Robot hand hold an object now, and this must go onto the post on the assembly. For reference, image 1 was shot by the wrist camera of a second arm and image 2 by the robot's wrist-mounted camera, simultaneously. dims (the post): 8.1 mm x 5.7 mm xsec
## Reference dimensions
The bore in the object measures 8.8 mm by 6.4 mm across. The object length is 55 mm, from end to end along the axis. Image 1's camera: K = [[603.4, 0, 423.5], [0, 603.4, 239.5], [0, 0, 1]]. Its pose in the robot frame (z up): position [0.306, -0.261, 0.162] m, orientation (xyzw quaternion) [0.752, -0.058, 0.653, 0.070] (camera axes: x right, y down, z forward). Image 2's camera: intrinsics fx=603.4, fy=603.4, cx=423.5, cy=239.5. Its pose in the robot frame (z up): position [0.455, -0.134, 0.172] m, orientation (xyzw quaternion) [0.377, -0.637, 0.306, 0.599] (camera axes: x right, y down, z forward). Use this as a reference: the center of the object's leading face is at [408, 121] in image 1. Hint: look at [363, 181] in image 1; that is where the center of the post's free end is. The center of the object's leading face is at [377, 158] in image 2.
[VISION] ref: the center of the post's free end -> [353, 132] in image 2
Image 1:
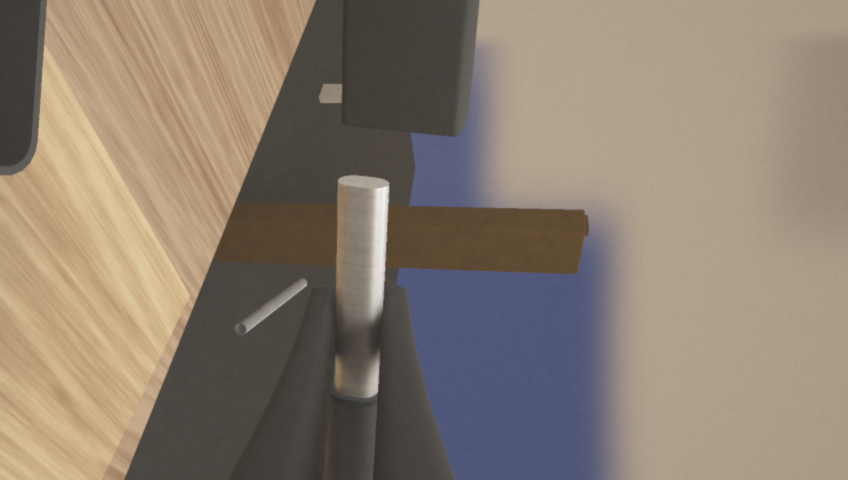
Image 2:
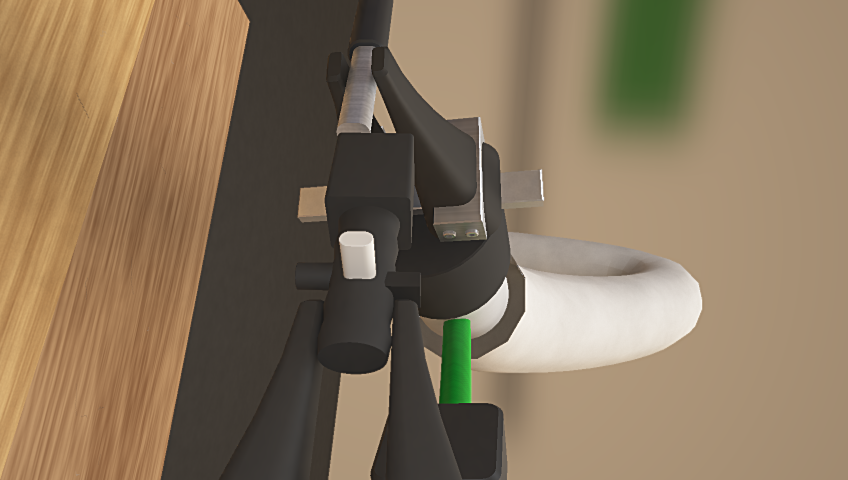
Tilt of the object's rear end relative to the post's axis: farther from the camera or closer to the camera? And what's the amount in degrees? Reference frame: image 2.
0°

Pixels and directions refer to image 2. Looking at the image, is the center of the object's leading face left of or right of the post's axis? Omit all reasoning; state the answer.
Right

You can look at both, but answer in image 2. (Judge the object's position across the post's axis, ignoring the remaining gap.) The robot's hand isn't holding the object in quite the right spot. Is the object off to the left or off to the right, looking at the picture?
It's off to the right.
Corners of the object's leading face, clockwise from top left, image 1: [339, 125], [365, 107], [468, 117], [458, 138]
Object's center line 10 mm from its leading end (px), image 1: [412, 52]
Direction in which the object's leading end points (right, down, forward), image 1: [-0.07, 0.92, 0.39]
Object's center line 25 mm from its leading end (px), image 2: [368, 233]
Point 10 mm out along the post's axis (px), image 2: [349, 157]
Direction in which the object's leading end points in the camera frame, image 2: [0.02, -0.70, 0.72]
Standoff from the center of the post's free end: 0.010 m
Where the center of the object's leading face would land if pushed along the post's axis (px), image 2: [380, 133]
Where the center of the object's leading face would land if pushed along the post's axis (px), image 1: [404, 186]
